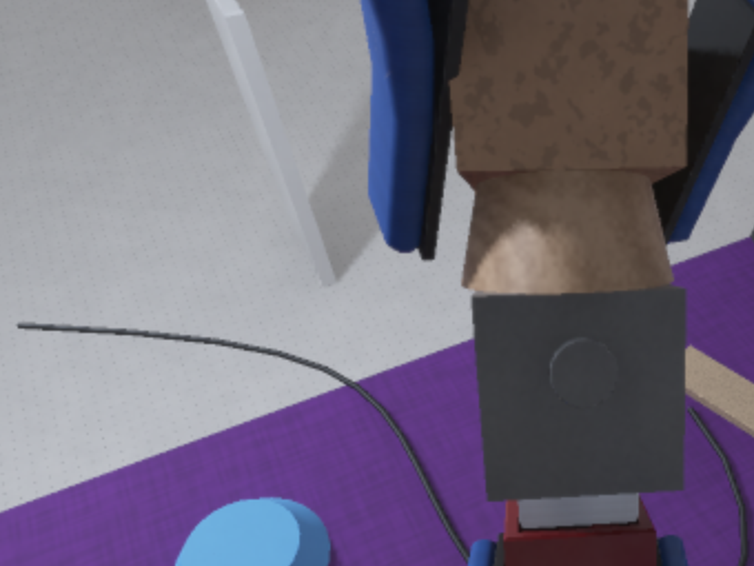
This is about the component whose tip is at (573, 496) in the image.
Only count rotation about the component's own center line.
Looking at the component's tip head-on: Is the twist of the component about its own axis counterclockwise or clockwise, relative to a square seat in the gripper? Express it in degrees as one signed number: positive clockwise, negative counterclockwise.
-23
